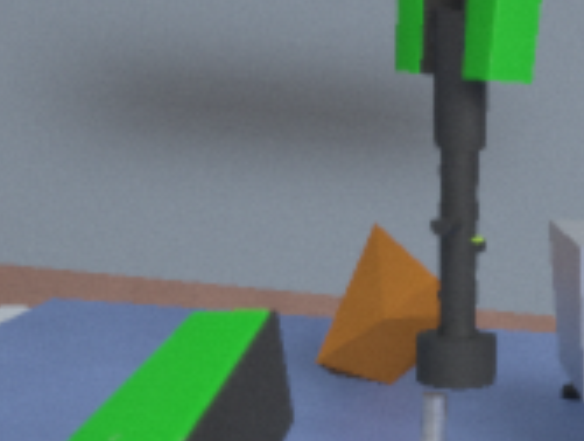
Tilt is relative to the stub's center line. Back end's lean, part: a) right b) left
b

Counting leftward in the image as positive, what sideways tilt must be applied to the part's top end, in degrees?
-2°

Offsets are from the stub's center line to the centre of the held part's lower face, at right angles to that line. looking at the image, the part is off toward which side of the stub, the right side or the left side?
the right side
